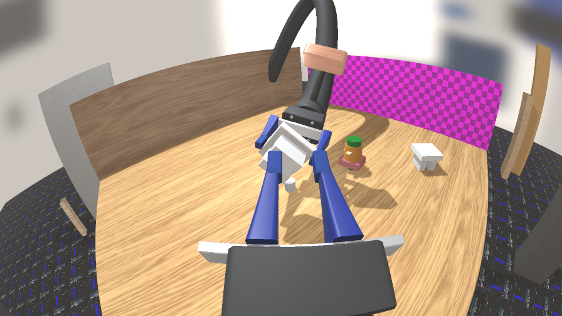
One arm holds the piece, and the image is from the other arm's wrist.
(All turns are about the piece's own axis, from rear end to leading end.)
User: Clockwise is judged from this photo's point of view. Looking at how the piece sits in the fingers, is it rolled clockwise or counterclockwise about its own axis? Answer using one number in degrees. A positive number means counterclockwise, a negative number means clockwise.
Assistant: -28
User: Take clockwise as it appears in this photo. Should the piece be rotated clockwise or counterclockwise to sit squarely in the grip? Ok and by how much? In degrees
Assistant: counterclockwise, 28°
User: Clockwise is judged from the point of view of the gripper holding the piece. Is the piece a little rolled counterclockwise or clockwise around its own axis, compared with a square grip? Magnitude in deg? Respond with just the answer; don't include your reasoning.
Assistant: counterclockwise, 28°
